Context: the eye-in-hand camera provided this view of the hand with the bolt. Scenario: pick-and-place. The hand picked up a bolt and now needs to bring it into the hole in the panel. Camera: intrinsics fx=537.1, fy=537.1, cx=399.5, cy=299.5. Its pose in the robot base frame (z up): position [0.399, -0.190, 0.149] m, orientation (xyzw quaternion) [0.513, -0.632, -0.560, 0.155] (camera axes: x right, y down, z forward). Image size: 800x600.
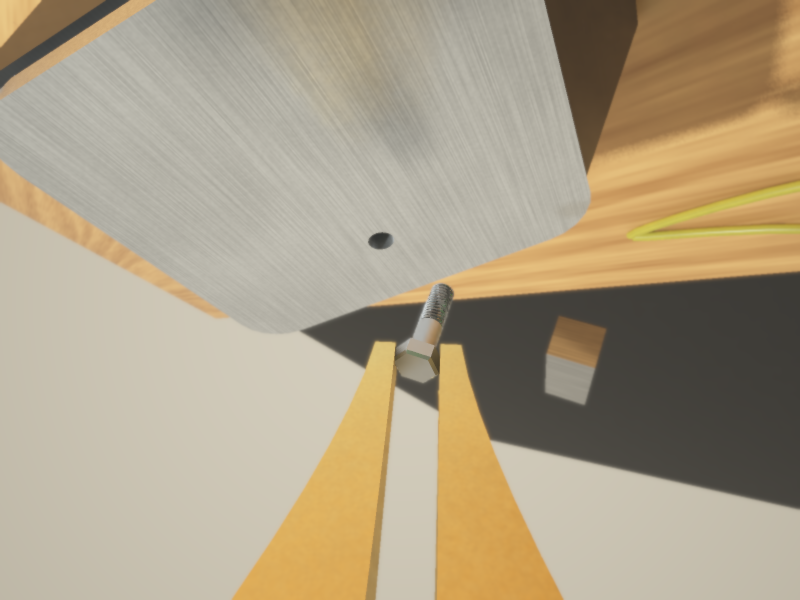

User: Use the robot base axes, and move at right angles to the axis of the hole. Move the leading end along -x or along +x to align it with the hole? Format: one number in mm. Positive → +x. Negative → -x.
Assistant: -2
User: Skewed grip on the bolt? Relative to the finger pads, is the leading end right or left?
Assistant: Right
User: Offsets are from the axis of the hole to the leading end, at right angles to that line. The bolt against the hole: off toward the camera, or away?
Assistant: toward the camera
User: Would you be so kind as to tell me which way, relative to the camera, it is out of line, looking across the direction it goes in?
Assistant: Toward the camera
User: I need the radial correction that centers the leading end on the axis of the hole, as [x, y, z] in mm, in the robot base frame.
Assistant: [-2.4, 11.5, 7.1]
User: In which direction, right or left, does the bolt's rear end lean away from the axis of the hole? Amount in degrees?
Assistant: 22° left
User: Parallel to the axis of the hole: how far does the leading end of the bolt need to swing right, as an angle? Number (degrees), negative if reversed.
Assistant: -22
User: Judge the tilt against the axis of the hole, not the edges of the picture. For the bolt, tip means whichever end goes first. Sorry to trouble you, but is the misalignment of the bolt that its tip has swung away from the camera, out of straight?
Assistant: Yes
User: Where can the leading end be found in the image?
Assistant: (443, 291)
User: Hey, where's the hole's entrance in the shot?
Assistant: (381, 241)
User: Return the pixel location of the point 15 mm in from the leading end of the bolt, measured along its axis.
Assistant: (423, 343)
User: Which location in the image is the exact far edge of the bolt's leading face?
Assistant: (442, 300)
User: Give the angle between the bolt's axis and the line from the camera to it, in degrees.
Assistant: 44
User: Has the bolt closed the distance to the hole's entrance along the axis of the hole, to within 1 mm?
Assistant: No
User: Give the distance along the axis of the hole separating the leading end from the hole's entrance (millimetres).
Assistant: 22
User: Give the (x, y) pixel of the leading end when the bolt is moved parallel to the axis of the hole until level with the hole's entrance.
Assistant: (428, 214)
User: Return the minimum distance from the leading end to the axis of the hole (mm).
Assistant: 14
